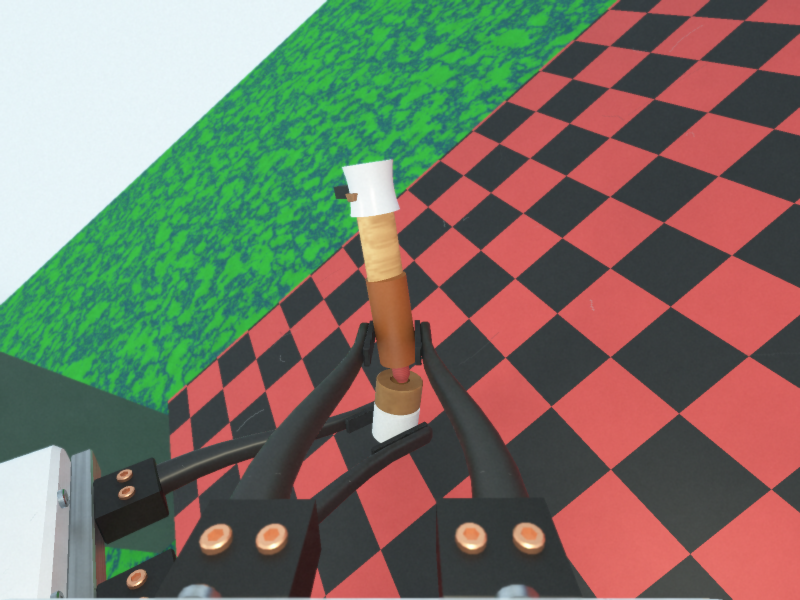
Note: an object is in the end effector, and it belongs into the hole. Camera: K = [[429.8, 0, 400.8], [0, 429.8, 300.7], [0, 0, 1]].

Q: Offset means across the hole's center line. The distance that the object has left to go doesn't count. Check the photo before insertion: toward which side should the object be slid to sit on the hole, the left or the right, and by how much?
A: The left, 1.0 mm
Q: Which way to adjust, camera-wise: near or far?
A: Far.
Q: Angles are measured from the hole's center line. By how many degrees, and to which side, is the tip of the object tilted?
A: 14° to the right
